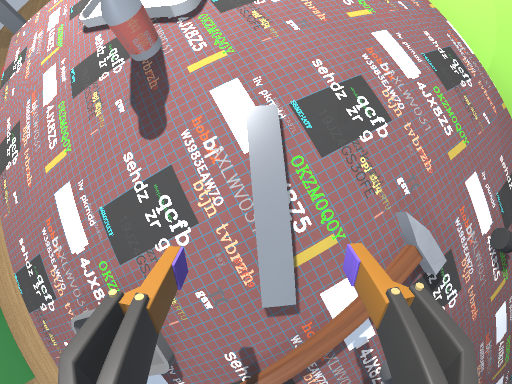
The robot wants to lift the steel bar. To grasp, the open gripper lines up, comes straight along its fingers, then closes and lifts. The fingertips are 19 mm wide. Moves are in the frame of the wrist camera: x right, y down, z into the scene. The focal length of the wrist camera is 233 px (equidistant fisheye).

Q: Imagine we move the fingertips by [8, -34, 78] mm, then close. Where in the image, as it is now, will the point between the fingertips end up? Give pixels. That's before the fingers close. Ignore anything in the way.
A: [270, 200]

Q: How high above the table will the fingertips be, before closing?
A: 12 mm

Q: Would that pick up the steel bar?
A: Yes
